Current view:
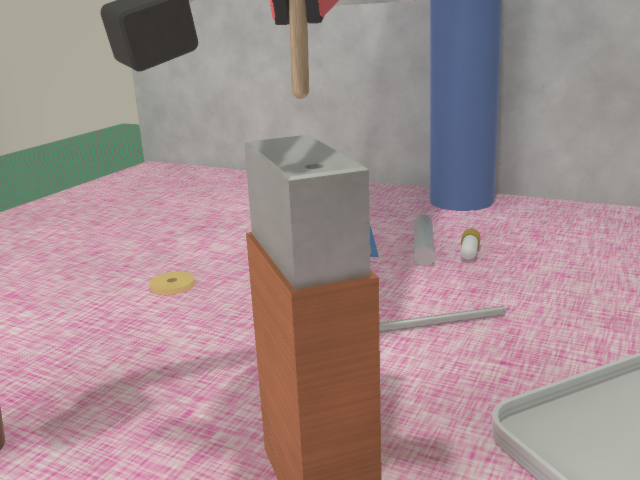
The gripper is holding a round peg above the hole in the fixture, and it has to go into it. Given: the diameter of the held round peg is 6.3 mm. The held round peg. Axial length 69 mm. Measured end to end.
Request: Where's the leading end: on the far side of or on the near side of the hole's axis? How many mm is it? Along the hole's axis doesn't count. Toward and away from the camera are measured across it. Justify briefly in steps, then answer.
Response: Leading end at (300, 98), hole at (314, 166)
Gap along the axis ≈ 22.4 mm
Pushed straight in, it lands at (304, 160)
Its miss has a component of 6.6 px to the far side
Scale that way ≈ 0.67 px/mm
Offset = 6.6 / 0.67 = 9.9 mm
Answer: 9.9 mm to the far side

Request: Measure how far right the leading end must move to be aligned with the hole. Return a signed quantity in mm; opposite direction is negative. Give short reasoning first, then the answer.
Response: Leading end at (300, 98), hole at (314, 166)
Gap along the axis ≈ 22.4 mm
Pushed straight in, it lands at (304, 160)
Its miss has a component of 9.9 px left
Scale that way ≈ 2.77 px/mm
Offset = 9.9 / 2.77 = 3.6 mm
Answer: 3.6

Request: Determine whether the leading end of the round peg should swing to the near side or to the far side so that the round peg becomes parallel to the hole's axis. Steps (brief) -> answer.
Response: If it were straight, the round peg would be seen about 81° from end-on
It's seen about 90° from end-on
Its back end leans 90 - 81 = 9° to the far side, so its leading end points to the near side
Answer: Far side

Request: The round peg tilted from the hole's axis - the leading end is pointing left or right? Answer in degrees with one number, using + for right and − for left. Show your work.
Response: Leading end at (300, 98)
30 mm back along its center line: (298, 10)
If it were straight, that would be at (296, 10)
The difference has a component of 2.0 px right
At about 2.91 px/mm, that's 2.0 / 2.91 = 0.7 mm
Its back end leans asin(0.7 / 30) = 1° that way, so its leading end points left
Answer: -1

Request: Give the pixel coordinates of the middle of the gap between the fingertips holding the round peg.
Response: (296, 9)

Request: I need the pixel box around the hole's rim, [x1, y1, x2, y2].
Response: [304, 164, 323, 168]

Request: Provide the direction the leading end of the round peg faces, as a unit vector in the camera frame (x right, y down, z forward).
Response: [0.03, 0.98, 0.20]

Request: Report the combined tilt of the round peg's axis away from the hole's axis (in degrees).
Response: 9
